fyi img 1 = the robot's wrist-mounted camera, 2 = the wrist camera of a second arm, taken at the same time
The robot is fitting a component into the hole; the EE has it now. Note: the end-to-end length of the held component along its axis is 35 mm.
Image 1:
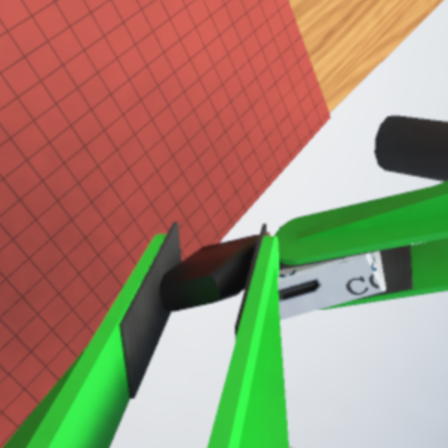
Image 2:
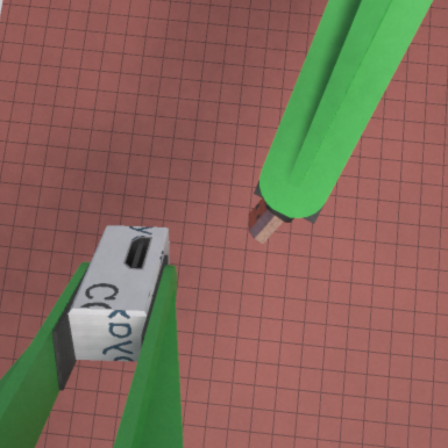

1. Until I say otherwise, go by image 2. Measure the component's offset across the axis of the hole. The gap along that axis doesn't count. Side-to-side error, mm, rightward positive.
32 mm
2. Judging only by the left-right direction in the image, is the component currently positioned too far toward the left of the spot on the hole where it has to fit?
No
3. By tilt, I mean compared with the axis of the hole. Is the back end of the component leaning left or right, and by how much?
Right, 35°
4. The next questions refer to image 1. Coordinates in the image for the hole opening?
(296, 290)
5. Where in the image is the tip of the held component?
(246, 245)
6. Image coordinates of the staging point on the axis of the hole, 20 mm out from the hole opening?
(298, 350)
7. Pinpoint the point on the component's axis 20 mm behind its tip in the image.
(217, 270)
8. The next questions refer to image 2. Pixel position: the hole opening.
(137, 252)
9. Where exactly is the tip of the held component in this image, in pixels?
(254, 227)
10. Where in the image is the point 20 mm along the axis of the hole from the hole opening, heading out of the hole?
(132, 188)
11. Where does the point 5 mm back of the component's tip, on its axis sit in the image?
(266, 214)
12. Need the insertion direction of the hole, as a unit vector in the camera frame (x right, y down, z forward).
[-0.03, 0.87, 0.48]
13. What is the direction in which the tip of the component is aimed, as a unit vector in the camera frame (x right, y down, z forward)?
[-0.59, 0.73, 0.35]
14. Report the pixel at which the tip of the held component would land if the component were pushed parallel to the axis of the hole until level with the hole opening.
(253, 253)
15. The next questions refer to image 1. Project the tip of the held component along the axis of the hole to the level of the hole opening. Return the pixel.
(247, 220)
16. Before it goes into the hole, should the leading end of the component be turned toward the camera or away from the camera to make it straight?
toward
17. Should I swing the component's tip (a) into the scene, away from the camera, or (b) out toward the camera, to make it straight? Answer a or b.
b
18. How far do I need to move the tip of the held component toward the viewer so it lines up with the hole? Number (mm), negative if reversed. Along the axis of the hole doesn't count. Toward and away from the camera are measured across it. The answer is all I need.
-29
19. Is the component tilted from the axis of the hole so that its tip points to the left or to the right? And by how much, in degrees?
16 degrees right
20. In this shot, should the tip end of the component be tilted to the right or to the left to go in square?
It should be tilted to the left.
